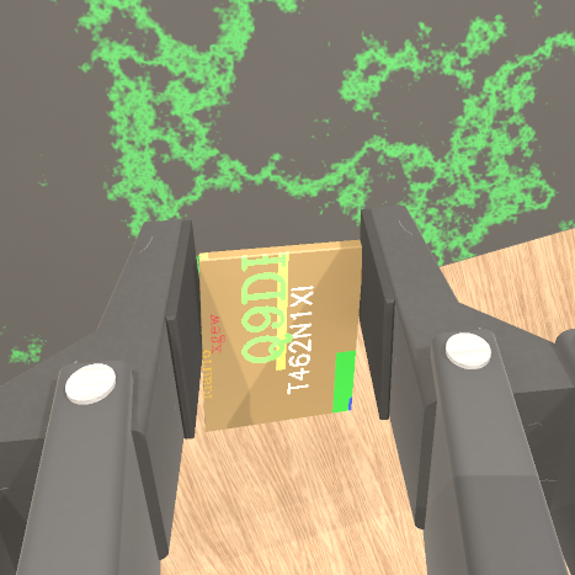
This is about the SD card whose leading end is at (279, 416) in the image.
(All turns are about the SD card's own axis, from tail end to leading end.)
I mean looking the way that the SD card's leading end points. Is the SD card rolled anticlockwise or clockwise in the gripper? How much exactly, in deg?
Anticlockwise, 7 deg
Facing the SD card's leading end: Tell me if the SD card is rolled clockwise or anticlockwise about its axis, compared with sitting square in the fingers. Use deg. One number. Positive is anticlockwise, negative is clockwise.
-7
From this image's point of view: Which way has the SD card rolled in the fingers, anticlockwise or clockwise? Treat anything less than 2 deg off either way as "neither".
Anticlockwise
